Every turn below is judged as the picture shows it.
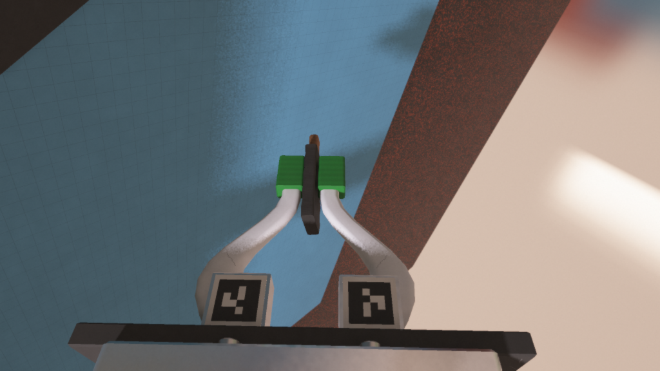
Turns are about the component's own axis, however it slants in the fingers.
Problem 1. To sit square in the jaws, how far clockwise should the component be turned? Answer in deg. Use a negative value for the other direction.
+8
